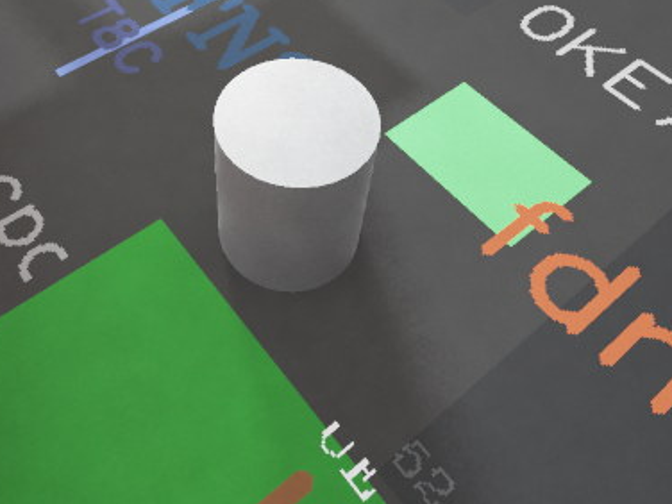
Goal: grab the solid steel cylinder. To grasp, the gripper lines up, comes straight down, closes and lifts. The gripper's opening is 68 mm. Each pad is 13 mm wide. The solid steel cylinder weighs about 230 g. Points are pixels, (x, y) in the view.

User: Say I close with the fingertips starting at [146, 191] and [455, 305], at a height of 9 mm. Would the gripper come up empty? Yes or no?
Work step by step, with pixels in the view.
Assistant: Way in: clear.
The fingers overlap it by 29 mm from their tips.
Width at the pads: 30 mm
Once gripped, the pads press on it head-on.
Weight: about 230 g
Center of mass: [292, 177], 10 mm horizontally from the middle of where it's gripped
The pads can hold that.
Answer: No
